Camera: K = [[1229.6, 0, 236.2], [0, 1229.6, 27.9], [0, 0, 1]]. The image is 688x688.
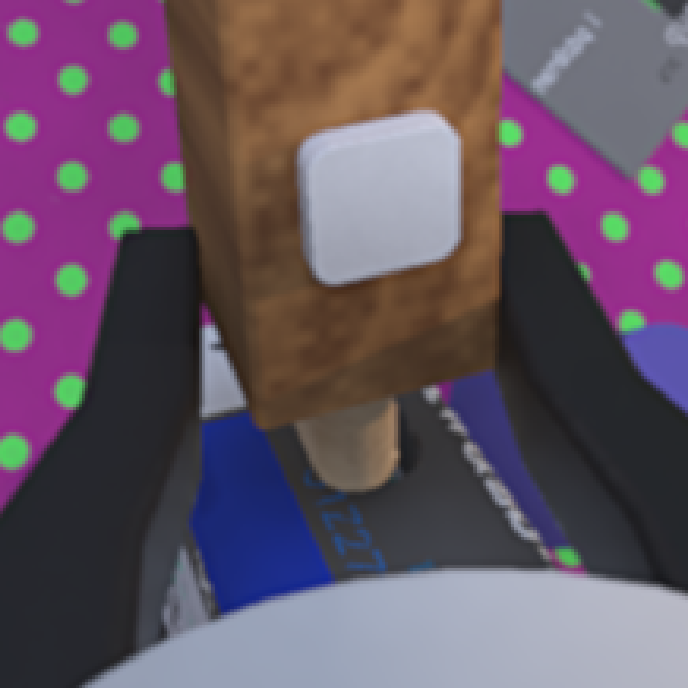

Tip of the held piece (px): (343, 440)
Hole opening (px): (364, 428)
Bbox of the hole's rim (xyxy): [313, 383, 418, 479]
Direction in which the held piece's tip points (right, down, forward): [0.08, 0.91, 0.41]
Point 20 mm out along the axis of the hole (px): (365, 307)
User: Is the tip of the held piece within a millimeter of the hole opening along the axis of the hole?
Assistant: No
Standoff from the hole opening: 6.2 mm
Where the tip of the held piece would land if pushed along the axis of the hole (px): (343, 478)
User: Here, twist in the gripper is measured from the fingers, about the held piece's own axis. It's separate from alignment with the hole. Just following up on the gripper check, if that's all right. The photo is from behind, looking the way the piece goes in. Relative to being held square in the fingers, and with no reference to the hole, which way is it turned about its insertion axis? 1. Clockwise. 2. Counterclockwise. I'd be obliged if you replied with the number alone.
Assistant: 2
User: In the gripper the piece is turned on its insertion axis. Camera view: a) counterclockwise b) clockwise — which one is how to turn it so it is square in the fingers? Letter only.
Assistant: b
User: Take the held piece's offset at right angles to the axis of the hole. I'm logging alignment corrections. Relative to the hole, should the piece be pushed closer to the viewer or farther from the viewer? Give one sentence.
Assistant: It should be pushed farther from the viewer.
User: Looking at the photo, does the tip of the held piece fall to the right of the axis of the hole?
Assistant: No
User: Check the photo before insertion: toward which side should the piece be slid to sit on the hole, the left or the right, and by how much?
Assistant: The right, 2.7 mm
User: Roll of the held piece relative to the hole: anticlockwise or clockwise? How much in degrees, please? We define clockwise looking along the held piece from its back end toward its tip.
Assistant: 2° clockwise
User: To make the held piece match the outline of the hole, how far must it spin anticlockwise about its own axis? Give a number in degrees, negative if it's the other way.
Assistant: 2
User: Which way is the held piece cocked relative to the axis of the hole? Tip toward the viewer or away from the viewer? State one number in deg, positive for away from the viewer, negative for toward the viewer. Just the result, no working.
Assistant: 1
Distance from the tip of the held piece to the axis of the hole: 9.5 mm
